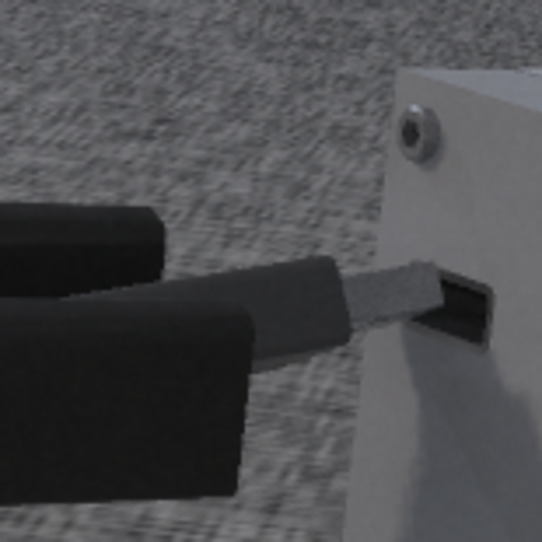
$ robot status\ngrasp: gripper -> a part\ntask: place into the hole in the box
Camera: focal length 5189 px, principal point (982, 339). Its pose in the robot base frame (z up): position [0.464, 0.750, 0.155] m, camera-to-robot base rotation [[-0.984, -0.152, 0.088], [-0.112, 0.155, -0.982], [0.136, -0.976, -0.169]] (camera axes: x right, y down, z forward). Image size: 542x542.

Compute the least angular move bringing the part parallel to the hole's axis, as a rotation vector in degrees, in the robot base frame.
[6, -5, 1]

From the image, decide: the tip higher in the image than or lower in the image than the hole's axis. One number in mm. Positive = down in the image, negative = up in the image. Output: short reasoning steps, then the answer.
Tip at (409, 294), hole at (448, 307)
Gap along the axis ≈ 2.4 mm
Pushed straight in, it lands at (429, 294)
Its miss has a component of 13.3 px up in the image
Scale that way ≈ 10.37 px/mm
Offset = 13.3 / 10.37 = 1.3 mm
So: -1.3

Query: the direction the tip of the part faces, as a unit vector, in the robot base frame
[-0.67, -0.73, 0.14]

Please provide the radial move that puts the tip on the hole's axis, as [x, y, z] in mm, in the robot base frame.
[-2.4, 2.2, -0.6]

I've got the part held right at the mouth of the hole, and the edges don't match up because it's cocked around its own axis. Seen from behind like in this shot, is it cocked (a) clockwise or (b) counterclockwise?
b

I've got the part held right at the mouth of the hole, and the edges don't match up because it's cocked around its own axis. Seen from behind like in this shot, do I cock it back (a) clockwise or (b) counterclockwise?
a

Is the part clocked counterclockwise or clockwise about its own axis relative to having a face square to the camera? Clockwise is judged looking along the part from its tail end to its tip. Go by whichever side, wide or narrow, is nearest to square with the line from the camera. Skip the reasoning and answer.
counterclockwise

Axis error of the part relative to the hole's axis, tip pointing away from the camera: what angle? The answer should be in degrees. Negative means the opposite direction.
-3

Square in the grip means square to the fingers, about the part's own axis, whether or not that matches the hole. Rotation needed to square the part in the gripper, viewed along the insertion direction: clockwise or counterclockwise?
Clockwise

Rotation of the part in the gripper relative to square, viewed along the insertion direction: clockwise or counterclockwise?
Counterclockwise

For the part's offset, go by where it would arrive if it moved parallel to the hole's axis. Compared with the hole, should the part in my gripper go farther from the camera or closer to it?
It should go closer to the camera.

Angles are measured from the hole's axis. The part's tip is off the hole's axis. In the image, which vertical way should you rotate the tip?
Down

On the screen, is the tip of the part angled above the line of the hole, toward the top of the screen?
Yes

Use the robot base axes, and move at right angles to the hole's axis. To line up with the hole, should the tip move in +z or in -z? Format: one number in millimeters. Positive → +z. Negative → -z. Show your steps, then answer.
Move down in the image ≈ 1.3 mm, along [-0.16, 0.14, -0.98]
Move away from the camera ≈ -3.1 mm, along [0.73, -0.65, -0.22]
z: 1.3 × -0.98 + -3.1 × -0.22 = -0.6 mm
So: -0.6

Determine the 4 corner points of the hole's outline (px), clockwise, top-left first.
(413, 268), (489, 295), (483, 347), (407, 318)

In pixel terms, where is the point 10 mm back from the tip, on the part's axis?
(321, 309)

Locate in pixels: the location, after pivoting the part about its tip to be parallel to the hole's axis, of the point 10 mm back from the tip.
(323, 295)

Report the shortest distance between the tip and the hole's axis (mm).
3.3
